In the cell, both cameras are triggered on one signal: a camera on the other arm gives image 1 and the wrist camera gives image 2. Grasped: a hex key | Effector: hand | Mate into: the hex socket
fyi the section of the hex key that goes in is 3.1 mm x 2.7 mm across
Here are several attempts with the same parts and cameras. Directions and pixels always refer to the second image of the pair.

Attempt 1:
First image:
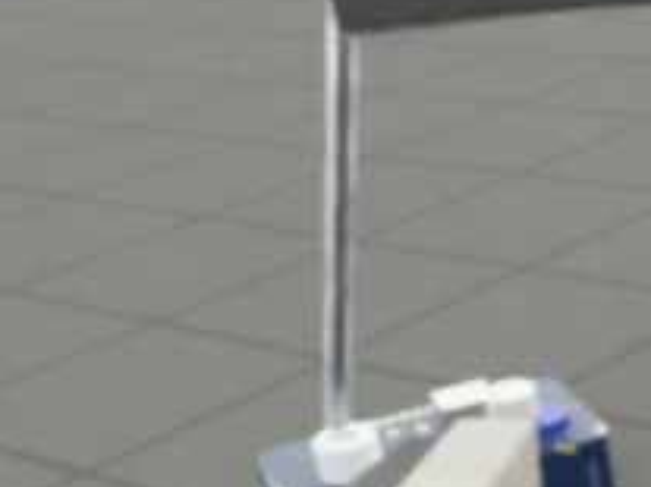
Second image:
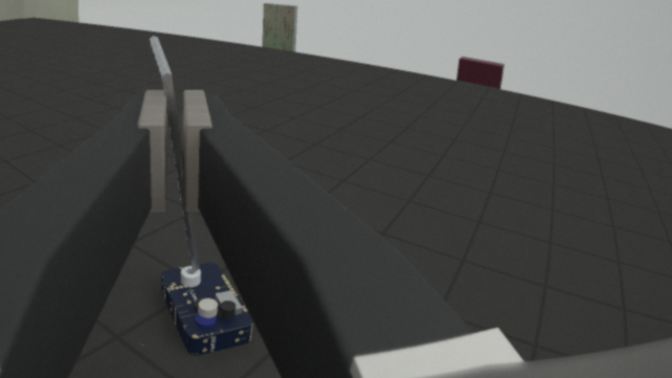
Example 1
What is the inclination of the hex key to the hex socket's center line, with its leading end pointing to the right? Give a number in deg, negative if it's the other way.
6.5

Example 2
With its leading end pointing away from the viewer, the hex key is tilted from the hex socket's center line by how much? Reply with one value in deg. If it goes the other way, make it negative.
13.4

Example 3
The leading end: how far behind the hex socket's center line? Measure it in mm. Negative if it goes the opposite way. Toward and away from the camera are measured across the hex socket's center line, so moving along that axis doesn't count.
0.9

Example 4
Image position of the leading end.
(195, 268)

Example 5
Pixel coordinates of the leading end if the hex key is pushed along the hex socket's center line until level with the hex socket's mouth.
(195, 270)

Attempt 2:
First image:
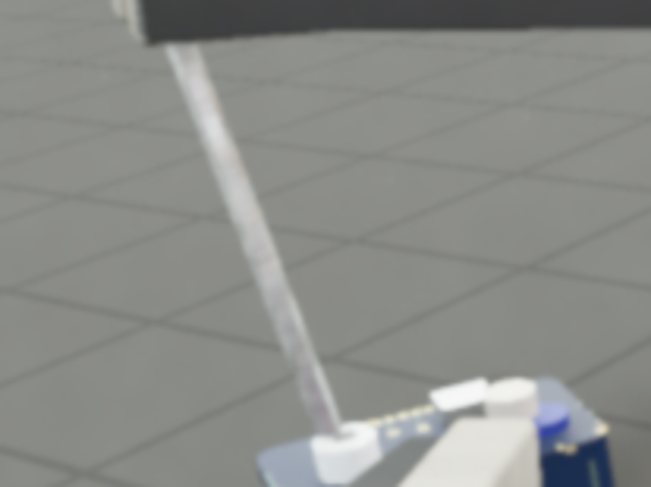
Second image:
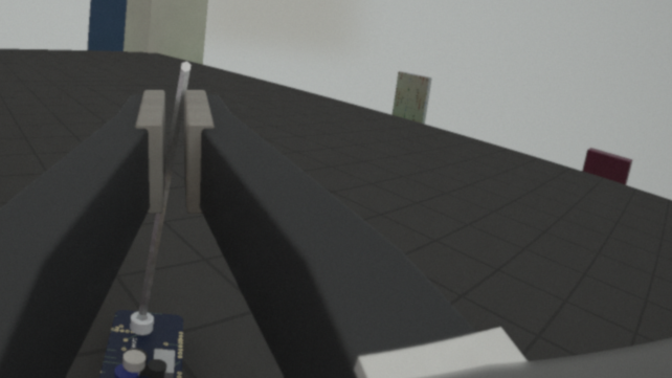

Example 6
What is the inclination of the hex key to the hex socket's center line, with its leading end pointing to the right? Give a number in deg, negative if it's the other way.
-5.4

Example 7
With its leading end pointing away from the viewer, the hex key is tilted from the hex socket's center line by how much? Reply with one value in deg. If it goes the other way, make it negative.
-6.3

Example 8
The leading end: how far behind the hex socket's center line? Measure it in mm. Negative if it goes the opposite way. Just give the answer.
1.3

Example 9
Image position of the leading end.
(142, 313)

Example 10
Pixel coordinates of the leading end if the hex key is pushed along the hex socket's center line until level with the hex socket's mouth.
(142, 314)

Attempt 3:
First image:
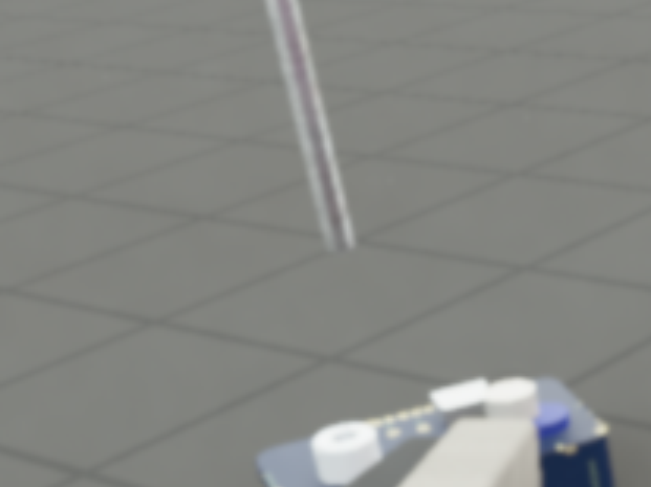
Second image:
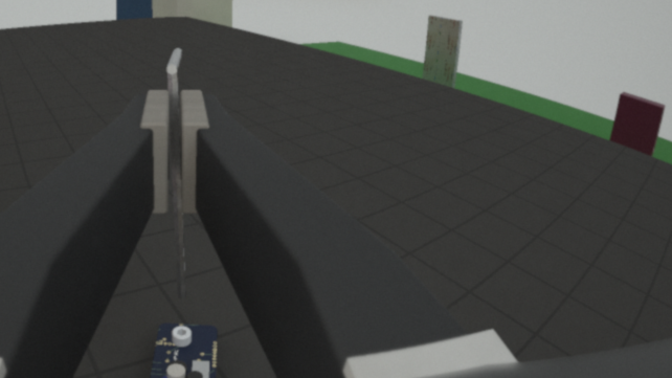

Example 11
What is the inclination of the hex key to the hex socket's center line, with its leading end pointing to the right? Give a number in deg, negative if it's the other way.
2.2

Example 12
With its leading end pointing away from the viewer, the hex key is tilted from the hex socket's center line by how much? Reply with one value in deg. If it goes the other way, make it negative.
-1.3

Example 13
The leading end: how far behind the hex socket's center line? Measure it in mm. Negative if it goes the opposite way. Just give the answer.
-4.6

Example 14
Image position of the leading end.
(181, 296)

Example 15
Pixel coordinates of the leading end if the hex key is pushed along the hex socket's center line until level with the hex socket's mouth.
(181, 340)

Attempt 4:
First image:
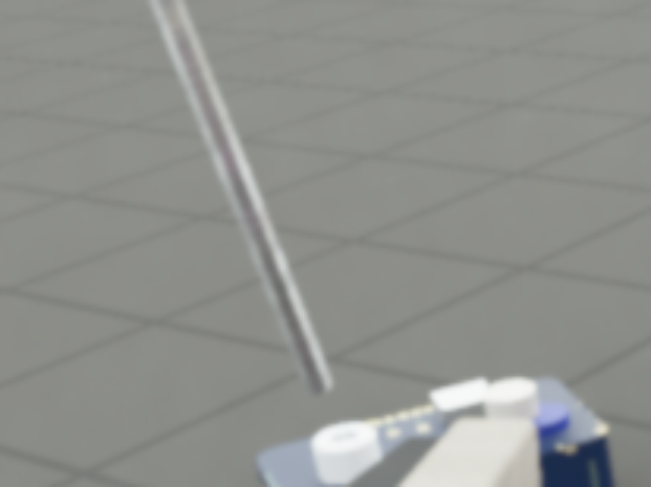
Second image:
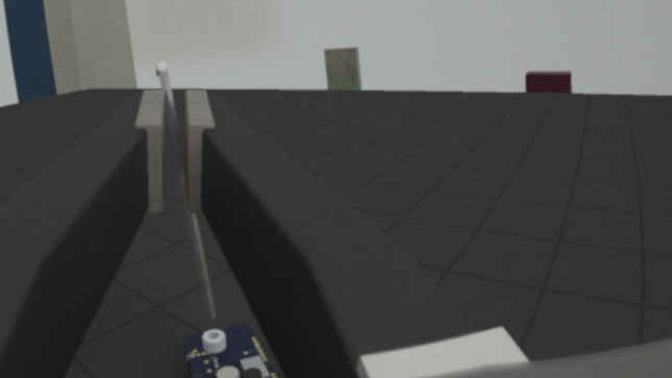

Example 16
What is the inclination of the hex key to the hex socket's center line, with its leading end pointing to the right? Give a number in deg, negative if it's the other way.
3.4

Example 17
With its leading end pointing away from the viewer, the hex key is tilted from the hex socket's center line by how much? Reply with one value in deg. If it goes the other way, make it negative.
-7.2

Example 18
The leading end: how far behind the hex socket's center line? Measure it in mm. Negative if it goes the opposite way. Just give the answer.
1.4

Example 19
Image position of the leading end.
(212, 317)

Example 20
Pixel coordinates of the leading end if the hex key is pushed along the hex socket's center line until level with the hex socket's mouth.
(214, 332)

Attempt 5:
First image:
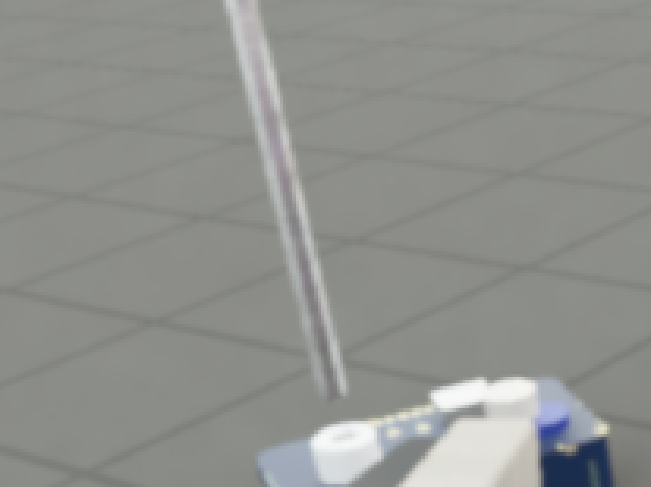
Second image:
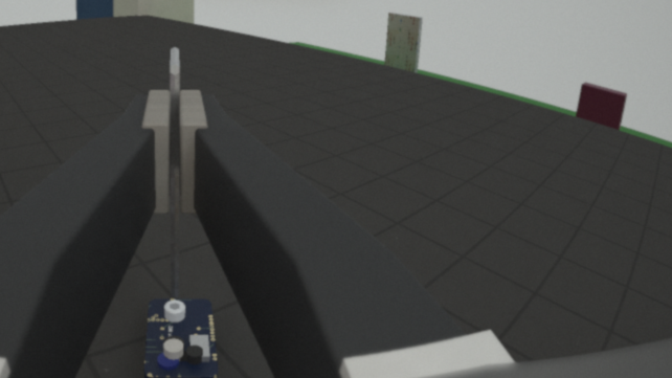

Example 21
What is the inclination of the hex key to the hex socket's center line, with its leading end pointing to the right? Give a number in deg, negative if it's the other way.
0.0

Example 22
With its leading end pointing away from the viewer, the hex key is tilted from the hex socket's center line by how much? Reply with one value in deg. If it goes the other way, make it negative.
0.0

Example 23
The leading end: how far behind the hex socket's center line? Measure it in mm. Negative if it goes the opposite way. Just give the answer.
0.0

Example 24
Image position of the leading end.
(174, 295)

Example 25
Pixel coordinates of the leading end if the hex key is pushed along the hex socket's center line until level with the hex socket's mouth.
(174, 305)

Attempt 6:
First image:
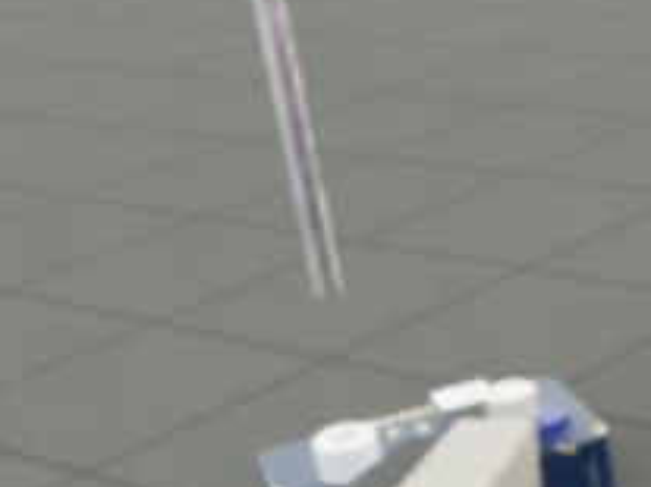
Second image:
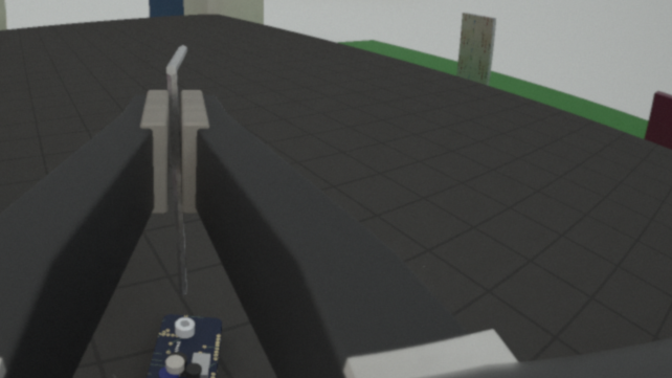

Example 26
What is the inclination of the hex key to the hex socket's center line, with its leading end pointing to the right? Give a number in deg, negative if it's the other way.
1.5

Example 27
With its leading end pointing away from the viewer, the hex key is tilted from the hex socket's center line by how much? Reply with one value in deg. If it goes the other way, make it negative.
0.8

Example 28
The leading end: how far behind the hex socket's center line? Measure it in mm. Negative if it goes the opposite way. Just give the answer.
-2.1

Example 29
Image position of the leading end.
(183, 292)

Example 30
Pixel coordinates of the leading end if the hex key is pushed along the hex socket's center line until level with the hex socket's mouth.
(183, 326)
